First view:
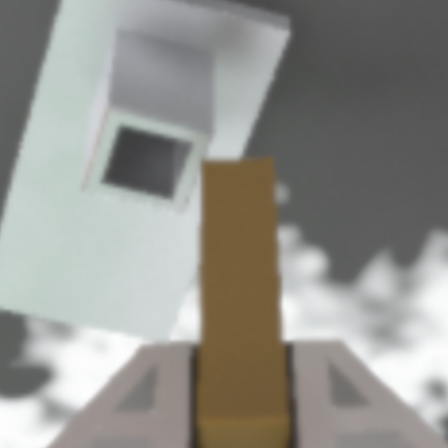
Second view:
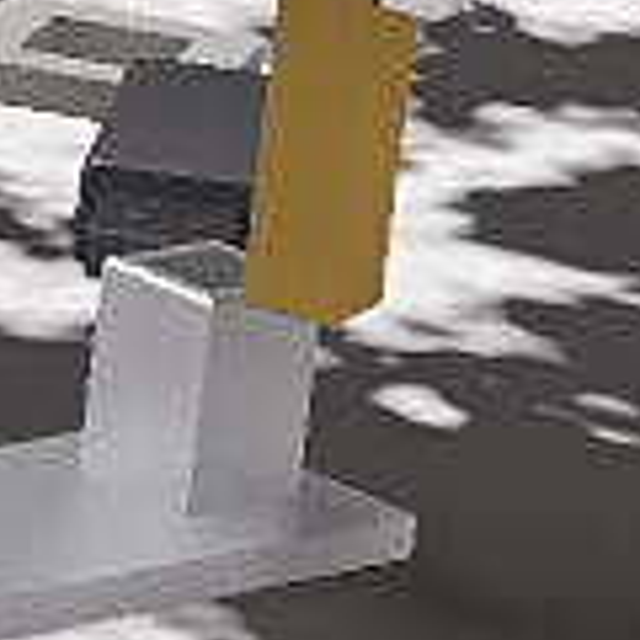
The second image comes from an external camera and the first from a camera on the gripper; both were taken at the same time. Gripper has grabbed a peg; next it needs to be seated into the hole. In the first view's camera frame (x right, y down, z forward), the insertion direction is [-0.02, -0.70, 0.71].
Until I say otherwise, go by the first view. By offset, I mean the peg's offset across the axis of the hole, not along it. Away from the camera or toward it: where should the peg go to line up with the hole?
Toward it

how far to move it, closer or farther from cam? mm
closer, 2.7 mm

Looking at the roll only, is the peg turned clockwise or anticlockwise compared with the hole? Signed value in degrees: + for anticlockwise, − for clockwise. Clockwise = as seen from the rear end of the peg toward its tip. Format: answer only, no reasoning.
19

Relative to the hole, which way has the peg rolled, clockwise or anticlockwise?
Anticlockwise

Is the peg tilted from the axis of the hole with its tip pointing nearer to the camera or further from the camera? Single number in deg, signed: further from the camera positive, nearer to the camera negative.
0
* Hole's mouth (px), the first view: (146, 163)
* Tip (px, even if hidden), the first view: (238, 185)
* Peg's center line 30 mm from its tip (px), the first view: (242, 369)
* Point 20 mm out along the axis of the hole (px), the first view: (139, 278)
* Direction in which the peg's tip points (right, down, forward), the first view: [-0.02, -0.70, 0.71]
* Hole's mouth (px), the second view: (213, 269)
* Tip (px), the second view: (311, 306)
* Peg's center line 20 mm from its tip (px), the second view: (342, 55)
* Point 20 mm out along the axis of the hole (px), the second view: (243, 20)
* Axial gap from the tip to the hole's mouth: 0.01 cm
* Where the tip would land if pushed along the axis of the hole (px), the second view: (311, 308)
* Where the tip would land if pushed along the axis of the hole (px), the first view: (238, 184)
